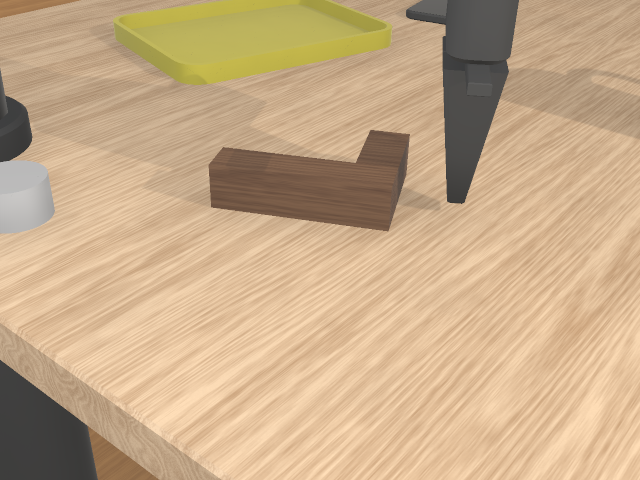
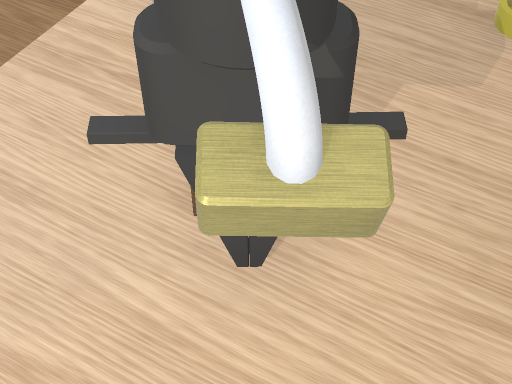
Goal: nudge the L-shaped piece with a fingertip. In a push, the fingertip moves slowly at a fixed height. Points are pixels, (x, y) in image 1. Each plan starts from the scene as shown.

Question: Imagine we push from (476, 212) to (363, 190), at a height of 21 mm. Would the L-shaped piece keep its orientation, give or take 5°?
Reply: No

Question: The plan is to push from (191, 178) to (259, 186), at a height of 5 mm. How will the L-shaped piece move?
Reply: It slides along with almost no turn.

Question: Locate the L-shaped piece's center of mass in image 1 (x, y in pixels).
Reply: (329, 181)
